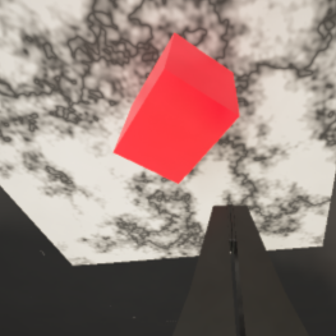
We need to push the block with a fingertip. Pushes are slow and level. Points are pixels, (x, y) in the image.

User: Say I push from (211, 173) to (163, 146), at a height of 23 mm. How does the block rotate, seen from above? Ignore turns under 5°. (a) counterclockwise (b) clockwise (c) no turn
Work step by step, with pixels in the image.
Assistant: In the image, it goes mostly left.
The center of mass is at (176, 110).
The push's line passes below the center of mass.
Pushing left, below the center of mass, turns it clockwise.
Answer: b
